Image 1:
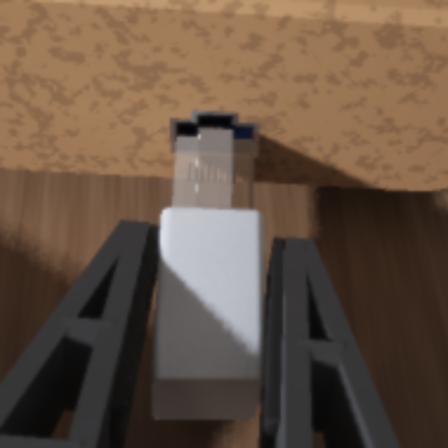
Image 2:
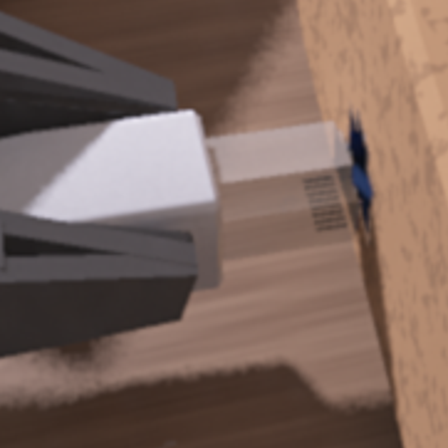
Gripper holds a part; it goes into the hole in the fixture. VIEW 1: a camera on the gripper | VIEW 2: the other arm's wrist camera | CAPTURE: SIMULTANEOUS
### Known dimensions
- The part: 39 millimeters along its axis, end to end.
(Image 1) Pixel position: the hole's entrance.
[214, 138]
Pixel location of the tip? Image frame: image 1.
[213, 149]
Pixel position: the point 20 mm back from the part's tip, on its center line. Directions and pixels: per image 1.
[210, 264]
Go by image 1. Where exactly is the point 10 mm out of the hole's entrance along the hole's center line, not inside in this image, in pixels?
[209, 191]
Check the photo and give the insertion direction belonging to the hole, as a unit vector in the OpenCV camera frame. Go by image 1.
[0.00, -0.73, 0.68]
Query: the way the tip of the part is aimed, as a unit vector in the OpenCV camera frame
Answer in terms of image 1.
[-0.05, -0.75, 0.66]
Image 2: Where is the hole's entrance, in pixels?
[359, 173]
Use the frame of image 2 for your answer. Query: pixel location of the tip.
[346, 180]
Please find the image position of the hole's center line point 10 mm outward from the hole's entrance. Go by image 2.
[269, 182]
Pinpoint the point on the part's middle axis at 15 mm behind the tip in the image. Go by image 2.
[210, 200]
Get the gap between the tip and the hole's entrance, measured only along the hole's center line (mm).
1
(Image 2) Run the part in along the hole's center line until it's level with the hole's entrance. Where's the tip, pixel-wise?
[359, 179]
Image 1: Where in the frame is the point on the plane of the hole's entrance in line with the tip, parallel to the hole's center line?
[214, 141]
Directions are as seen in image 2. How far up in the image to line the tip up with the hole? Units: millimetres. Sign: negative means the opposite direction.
1
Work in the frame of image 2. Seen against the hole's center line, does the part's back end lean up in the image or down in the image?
down
